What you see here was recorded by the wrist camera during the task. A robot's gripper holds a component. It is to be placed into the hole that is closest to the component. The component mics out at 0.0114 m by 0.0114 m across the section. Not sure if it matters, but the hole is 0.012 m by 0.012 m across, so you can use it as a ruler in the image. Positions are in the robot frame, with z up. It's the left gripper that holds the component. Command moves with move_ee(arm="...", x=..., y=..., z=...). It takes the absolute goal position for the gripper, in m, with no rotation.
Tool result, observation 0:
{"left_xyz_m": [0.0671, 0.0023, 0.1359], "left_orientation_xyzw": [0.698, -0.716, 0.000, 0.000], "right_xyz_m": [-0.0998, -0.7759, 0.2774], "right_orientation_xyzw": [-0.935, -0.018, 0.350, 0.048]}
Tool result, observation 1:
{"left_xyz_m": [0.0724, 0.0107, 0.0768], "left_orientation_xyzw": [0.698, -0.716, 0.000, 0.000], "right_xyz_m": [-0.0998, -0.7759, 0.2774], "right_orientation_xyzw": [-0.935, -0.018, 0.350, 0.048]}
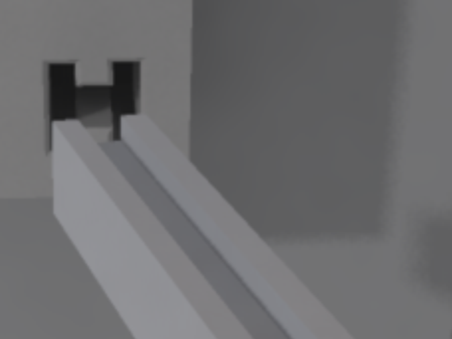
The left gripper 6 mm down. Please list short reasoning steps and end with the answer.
Now at [0.0724, 0.0107, 0.0768]
Move by [0.0000, 0.0000, -0.0060]
x: 0.0724 + 0.0000 = 0.0724
y: 0.0107 + 0.0000 = 0.0107
z: 0.0768 - 0.0060 = 0.0708
Final answer: move_ee(arm="left", x=0.0724, y=0.0107, z=0.0708)

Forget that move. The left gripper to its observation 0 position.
move_ee(arm="left", x=0.0671, y=0.0023, z=0.1359)
